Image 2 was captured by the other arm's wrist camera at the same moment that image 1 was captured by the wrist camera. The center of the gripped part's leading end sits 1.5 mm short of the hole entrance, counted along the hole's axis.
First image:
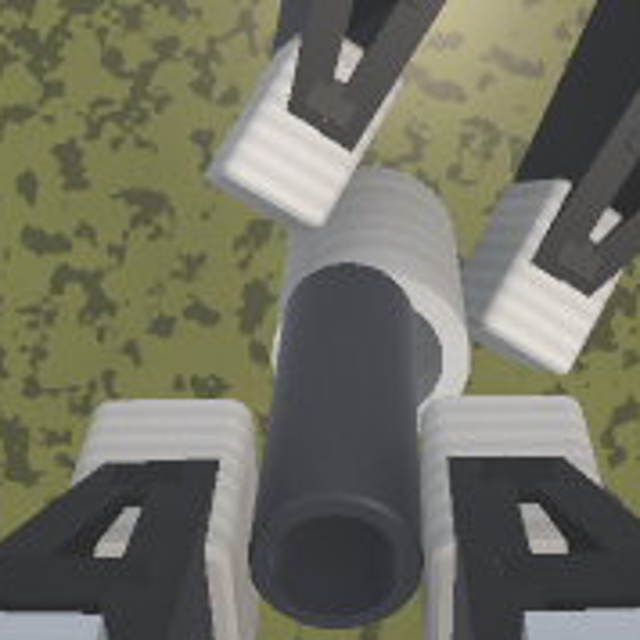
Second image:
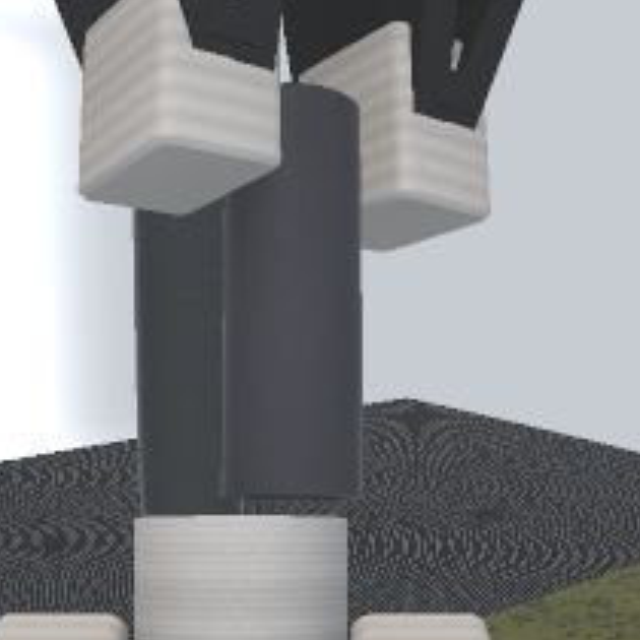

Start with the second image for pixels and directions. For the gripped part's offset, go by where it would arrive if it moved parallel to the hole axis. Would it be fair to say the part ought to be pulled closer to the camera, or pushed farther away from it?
pushed
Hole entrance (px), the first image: (370, 361)
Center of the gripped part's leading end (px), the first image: (348, 322)
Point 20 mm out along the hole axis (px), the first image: (369, 501)
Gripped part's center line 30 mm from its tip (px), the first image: (336, 551)
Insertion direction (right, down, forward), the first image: [0.01, -0.50, 0.87]
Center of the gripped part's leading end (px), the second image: (291, 497)
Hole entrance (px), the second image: (240, 518)
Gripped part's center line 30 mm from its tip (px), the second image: (293, 125)
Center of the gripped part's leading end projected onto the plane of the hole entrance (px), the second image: (292, 517)
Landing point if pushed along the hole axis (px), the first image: (349, 313)
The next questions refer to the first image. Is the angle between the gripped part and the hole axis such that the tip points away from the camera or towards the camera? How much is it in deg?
0°
